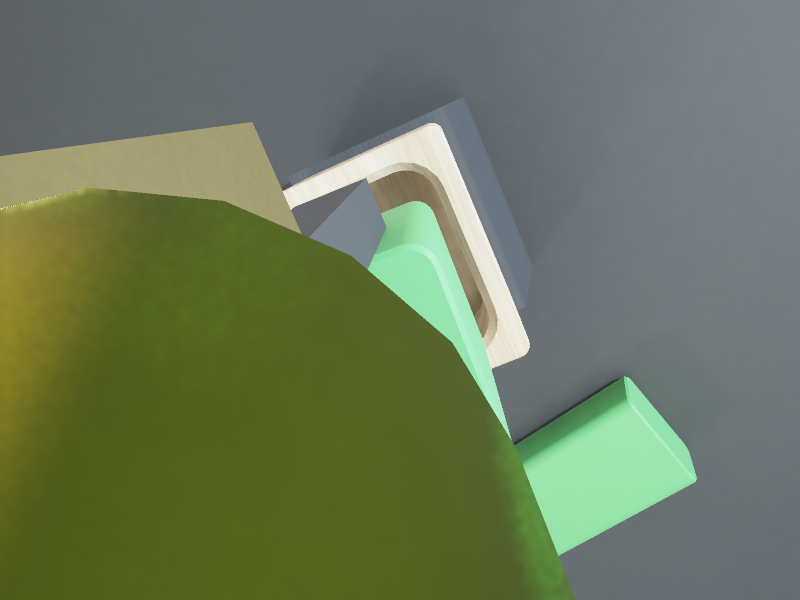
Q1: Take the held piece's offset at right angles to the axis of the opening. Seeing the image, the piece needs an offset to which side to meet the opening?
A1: The left
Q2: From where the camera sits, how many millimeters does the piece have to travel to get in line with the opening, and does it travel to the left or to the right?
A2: 2.2 mm, to the left
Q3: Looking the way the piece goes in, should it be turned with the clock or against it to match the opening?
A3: Against it
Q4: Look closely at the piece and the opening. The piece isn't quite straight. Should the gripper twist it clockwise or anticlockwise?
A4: anticlockwise
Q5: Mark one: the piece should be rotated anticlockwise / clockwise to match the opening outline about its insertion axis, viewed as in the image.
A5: anticlockwise
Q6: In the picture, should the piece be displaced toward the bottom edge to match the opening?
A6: No
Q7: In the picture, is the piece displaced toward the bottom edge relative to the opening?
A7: Yes
